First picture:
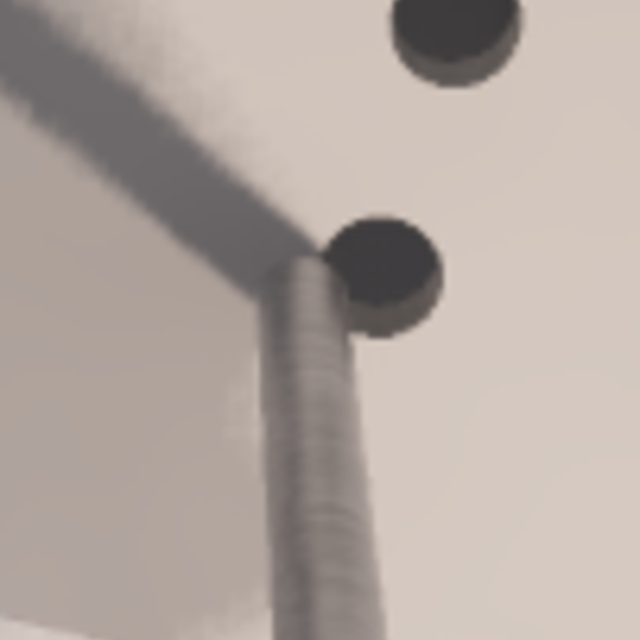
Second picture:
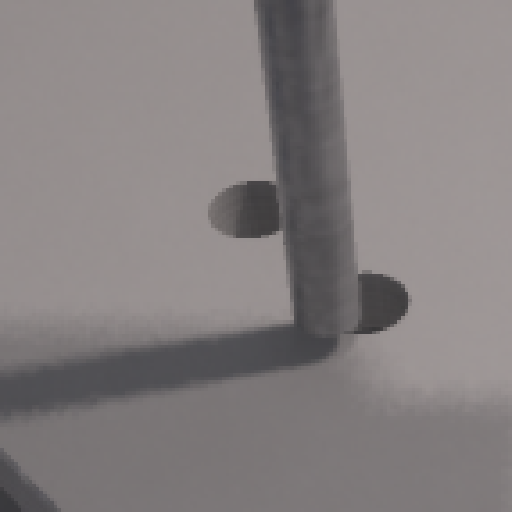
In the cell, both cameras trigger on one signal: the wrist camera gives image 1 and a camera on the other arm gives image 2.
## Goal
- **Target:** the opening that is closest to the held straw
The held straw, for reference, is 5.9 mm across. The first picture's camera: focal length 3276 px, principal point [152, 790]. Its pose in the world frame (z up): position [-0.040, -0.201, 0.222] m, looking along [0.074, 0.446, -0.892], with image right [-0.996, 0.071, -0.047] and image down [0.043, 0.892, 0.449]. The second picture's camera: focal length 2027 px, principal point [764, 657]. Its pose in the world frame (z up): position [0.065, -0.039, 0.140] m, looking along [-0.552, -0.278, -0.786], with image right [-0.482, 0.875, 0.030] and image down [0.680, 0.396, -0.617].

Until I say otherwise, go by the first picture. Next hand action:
Swing the held straw's rear end 3° toward the viewer, pivoting on its tip. Move the held straw 5.1 mm to the right. Then push it straight in.
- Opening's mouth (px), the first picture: [379, 277]
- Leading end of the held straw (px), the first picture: [301, 300]
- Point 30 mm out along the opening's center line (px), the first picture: [387, 438]
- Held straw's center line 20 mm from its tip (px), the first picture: [311, 420]
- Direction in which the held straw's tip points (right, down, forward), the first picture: [0.01, -0.49, 0.87]
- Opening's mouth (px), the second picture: [362, 303]
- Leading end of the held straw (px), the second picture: [327, 313]
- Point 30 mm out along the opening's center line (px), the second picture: [314, 17]
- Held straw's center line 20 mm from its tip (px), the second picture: [307, 127]
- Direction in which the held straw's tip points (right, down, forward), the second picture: [-0.09, 0.62, 0.78]
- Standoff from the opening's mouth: 2.9 mm
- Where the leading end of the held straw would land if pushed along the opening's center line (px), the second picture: [331, 337]
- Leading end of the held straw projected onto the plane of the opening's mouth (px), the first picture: [302, 286]
